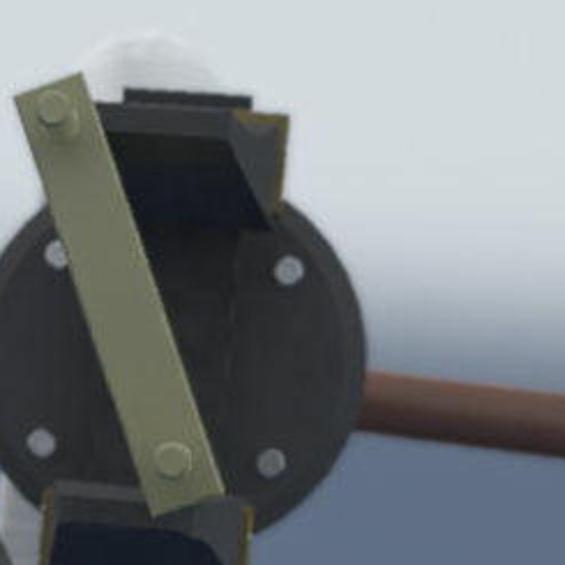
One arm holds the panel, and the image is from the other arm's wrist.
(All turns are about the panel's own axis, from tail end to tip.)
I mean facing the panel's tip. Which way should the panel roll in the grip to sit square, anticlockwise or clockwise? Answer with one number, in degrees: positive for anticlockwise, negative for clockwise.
-24

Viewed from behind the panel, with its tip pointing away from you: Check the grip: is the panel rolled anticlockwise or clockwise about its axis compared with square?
Clockwise

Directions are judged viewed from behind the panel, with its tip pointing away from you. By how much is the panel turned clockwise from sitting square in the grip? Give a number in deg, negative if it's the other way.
24

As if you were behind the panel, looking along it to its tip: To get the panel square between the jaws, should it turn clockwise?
No
